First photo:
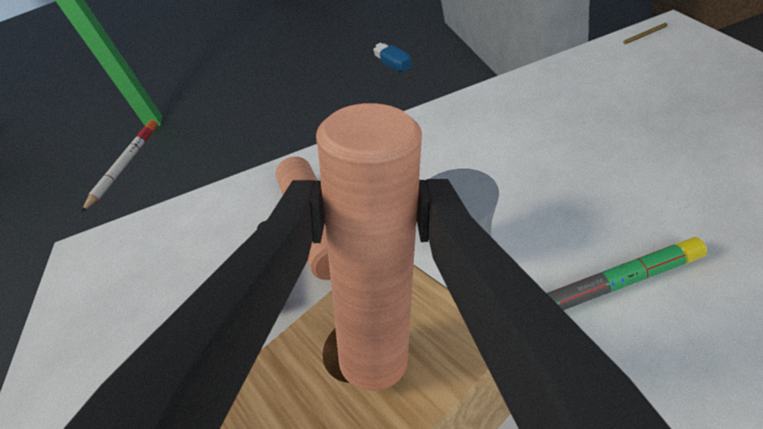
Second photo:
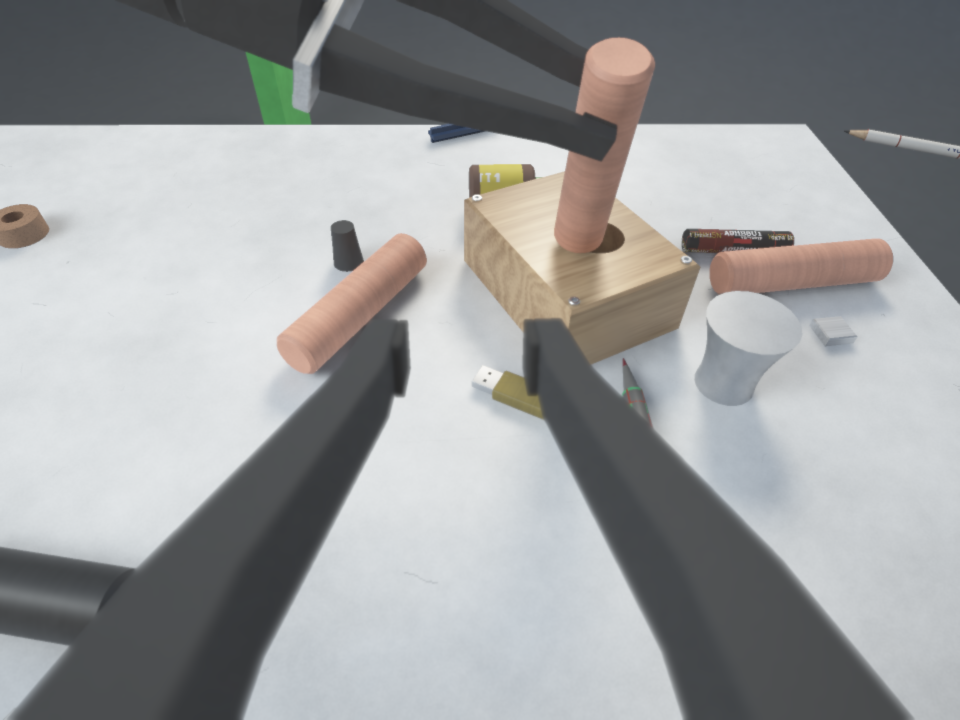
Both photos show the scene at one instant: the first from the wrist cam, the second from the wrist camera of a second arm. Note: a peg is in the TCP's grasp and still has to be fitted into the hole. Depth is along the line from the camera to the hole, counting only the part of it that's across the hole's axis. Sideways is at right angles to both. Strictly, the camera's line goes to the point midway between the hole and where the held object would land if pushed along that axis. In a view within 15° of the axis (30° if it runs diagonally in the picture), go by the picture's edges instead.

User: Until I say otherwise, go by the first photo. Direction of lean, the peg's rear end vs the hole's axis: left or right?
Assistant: right

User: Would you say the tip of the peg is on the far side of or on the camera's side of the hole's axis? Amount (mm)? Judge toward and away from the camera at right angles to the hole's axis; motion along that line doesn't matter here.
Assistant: 11.7 mm to the camera's side

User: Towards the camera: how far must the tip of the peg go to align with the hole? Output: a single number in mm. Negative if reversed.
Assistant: -11.7
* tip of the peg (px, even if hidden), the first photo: (373, 361)
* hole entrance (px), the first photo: (357, 347)
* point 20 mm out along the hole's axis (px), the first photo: (342, 319)
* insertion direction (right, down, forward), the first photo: [0.26, 0.69, 0.68]
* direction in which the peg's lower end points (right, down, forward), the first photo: [0.00, 0.75, 0.66]
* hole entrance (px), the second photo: (596, 236)
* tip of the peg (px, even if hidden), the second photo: (577, 235)
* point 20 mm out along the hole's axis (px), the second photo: (602, 202)
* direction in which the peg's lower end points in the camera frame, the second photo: [-0.01, 0.46, 0.89]
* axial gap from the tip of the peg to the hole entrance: 3.9 mm
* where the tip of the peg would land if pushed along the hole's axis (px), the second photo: (576, 242)
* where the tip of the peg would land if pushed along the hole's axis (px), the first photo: (376, 366)

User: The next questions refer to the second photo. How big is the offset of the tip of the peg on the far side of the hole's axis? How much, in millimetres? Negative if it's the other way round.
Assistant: -7.5

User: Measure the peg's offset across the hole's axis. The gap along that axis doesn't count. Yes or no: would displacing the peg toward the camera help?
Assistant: No
